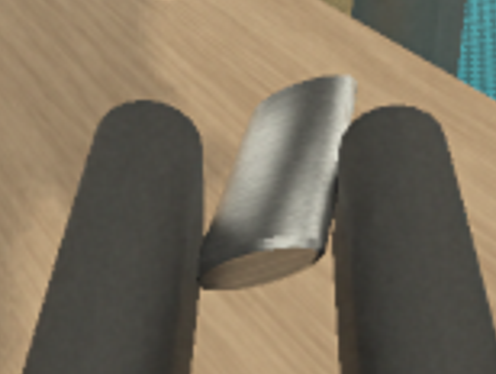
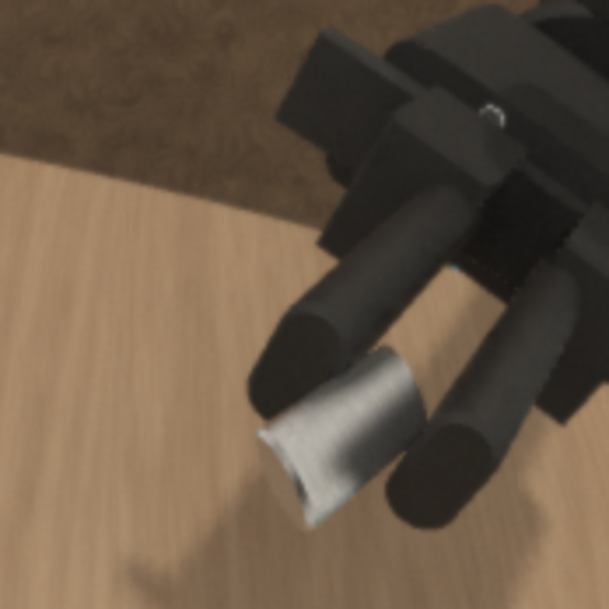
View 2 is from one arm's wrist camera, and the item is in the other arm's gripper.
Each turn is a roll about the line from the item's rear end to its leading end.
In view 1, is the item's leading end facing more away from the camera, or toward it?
Away
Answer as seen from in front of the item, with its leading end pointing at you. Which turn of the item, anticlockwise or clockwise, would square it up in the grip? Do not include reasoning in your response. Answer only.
Anticlockwise
